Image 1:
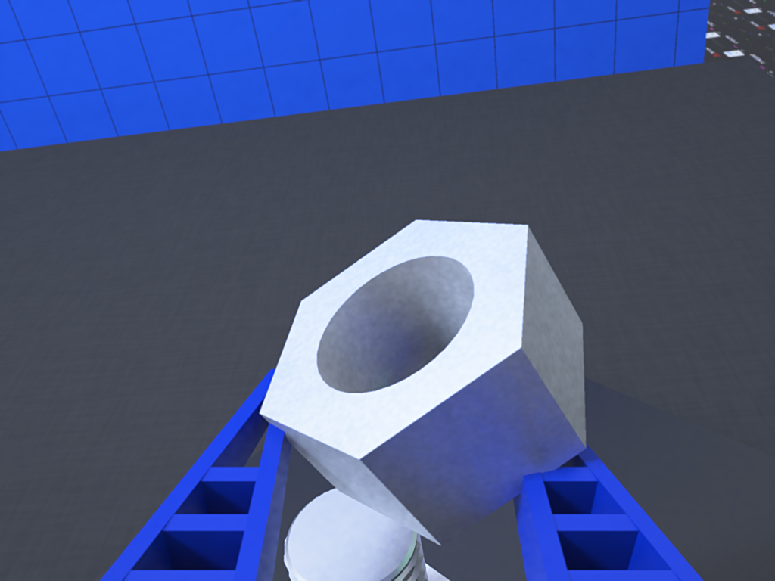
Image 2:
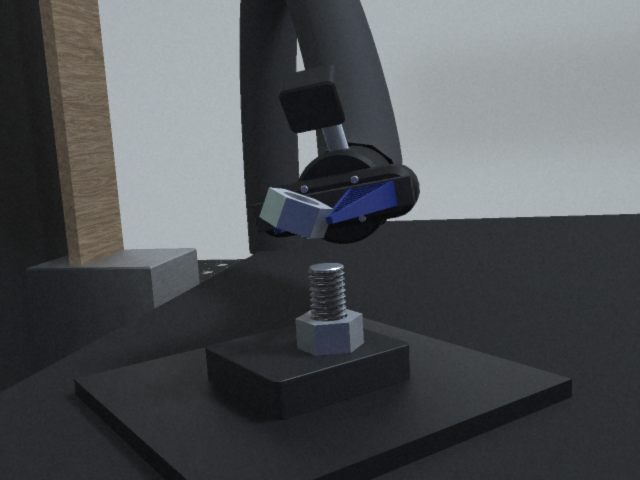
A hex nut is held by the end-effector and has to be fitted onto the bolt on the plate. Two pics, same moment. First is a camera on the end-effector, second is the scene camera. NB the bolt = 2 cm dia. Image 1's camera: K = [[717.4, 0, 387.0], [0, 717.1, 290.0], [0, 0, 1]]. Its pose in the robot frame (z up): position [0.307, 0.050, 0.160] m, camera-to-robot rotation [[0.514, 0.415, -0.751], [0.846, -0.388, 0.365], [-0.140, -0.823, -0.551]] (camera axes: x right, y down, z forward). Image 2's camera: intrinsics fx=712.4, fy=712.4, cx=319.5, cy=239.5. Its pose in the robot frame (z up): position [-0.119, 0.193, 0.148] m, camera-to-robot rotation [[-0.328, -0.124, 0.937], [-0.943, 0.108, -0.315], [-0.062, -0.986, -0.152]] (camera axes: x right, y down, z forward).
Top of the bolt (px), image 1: [350, 534]
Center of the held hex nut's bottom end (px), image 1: [460, 409]
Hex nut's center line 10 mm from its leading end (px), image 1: [422, 359]
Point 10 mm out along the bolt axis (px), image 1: [337, 487]
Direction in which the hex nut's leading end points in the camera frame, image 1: [0.51, 0.68, 0.53]
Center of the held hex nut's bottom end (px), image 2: [291, 227]
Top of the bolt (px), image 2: [325, 266]
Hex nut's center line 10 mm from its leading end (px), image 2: [297, 210]
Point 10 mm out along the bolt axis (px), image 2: [324, 247]
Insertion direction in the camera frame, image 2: [0.06, 0.99, 0.15]
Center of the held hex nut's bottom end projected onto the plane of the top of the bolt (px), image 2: [294, 266]
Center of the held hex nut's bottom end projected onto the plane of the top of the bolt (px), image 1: [473, 521]
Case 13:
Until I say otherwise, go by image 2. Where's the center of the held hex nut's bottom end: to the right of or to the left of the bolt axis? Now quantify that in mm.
17.3 mm left
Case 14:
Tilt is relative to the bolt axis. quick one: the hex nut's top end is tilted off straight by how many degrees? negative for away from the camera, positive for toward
+2°
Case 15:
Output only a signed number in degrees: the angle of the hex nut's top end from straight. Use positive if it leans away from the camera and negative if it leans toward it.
-2
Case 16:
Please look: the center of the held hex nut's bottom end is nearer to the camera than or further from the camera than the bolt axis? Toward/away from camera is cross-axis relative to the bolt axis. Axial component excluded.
Further
